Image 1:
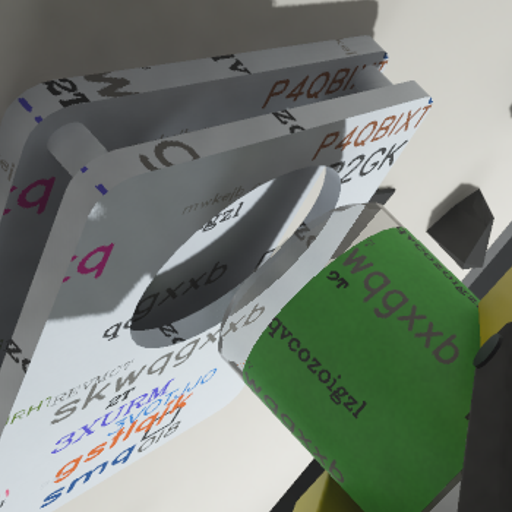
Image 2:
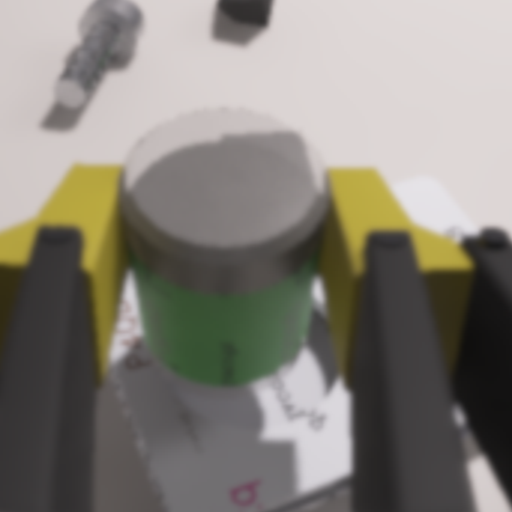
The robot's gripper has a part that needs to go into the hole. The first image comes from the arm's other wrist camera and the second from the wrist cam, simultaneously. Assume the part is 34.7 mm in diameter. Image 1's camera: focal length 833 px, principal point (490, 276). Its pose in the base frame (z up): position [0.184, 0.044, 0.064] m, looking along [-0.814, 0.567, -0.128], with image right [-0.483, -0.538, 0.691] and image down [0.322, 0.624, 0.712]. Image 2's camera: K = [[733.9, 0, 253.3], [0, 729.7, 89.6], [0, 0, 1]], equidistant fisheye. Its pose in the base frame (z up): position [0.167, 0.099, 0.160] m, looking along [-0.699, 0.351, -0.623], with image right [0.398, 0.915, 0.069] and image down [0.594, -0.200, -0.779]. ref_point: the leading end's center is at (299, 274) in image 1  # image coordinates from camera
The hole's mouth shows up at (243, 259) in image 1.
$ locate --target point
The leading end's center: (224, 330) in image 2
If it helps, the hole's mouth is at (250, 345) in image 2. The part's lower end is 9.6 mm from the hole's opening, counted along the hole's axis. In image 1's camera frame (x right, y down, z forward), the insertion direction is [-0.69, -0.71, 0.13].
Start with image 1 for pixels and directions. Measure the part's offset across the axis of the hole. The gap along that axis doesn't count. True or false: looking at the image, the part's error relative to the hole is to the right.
True
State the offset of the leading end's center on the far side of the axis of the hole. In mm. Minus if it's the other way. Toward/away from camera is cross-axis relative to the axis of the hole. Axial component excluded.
-4.7
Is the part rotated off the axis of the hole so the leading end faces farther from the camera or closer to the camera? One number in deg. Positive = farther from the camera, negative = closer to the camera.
2.7
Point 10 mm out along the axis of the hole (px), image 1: (282, 302)
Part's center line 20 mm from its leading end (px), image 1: (384, 362)
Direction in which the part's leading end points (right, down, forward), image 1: [-0.71, -0.69, 0.17]
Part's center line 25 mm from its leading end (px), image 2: (224, 264)
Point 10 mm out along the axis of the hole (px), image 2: (253, 321)
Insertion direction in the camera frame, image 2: [-0.07, 0.78, 0.62]
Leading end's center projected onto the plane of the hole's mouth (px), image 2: (222, 353)
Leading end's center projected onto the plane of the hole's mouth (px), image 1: (259, 232)
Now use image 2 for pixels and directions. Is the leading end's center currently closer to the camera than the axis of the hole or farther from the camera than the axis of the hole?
Closer
